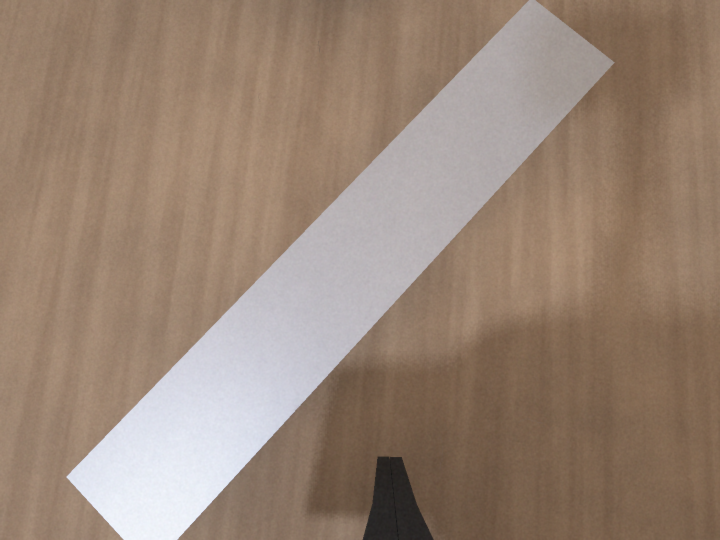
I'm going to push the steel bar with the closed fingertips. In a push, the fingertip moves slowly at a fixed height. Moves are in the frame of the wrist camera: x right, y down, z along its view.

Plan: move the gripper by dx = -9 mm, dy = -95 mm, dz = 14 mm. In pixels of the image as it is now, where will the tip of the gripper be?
(360, 197)

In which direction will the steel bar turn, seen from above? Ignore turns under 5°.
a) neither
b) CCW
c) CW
a

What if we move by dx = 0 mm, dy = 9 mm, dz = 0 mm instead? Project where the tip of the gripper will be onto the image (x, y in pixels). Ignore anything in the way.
(388, 502)

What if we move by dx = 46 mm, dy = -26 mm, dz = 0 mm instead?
(527, 395)

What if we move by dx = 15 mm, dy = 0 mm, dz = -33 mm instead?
(455, 537)

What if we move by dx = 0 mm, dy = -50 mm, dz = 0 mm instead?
(388, 324)

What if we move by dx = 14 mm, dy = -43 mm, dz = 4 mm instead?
(427, 344)
